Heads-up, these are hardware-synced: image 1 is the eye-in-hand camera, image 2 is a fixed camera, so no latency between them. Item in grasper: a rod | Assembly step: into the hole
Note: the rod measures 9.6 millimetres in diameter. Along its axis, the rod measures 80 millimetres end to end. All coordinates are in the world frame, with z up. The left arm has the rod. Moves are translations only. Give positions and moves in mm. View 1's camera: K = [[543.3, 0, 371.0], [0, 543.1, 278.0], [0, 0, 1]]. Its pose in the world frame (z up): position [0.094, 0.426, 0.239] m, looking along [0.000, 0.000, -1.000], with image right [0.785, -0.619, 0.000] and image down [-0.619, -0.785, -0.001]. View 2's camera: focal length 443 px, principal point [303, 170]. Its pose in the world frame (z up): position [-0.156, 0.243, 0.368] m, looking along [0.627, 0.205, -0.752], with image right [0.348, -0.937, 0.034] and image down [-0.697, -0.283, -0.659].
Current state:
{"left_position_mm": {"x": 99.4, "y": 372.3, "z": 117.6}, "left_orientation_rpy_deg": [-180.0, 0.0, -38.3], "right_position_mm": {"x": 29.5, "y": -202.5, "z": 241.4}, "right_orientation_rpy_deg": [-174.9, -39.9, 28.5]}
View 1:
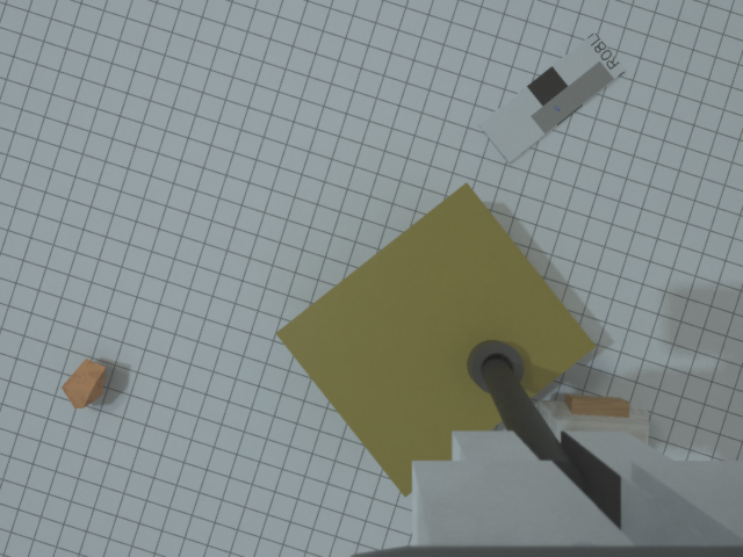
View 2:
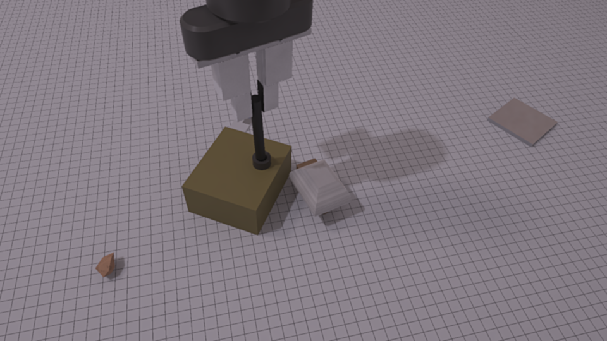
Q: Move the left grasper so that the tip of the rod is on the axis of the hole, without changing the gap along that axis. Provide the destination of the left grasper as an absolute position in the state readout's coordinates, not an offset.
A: {"x": 100.9, "y": 372.0, "z": 117.6}
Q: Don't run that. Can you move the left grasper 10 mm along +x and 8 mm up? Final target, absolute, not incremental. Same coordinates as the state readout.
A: {"x": 109.4, "y": 372.3, "z": 125.6}
